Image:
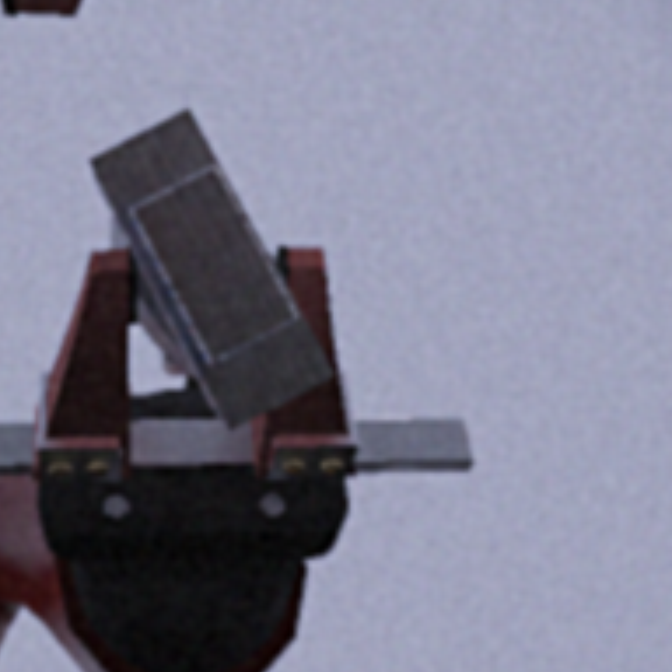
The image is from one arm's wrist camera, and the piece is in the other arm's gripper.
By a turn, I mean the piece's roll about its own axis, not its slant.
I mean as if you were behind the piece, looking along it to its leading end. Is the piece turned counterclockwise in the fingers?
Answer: no

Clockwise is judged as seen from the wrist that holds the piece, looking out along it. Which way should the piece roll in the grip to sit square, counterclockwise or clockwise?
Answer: counterclockwise

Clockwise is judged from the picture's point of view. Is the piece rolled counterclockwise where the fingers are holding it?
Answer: yes
